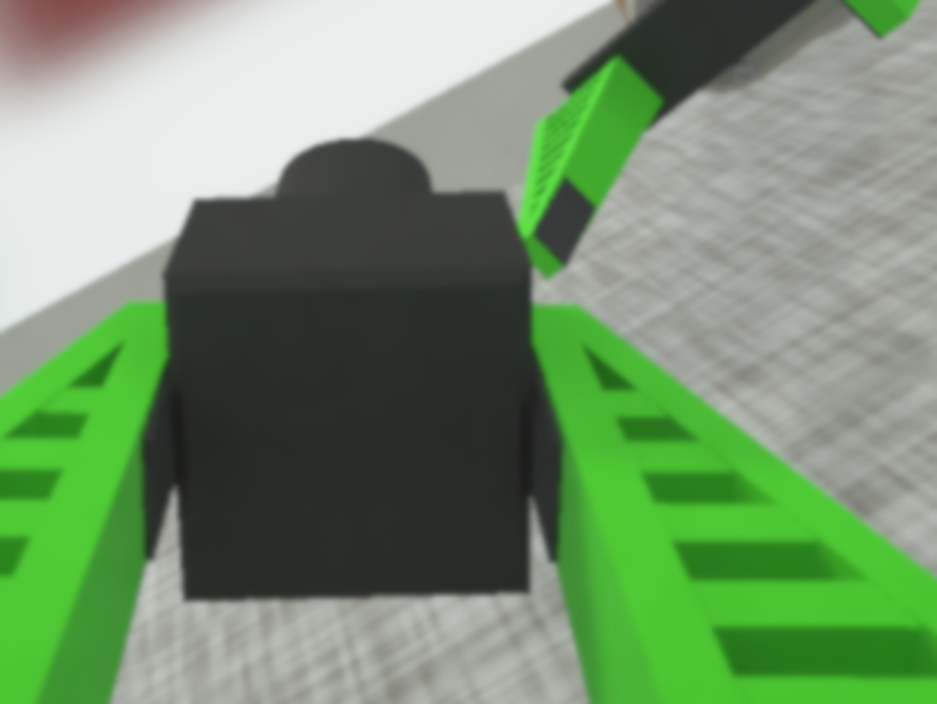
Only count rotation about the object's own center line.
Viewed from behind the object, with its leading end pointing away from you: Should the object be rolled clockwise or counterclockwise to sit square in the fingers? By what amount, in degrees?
Clockwise, 1.9°

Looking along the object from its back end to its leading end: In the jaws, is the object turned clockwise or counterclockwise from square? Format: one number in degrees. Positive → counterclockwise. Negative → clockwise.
1.9

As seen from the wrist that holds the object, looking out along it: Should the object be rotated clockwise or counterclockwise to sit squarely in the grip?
Clockwise
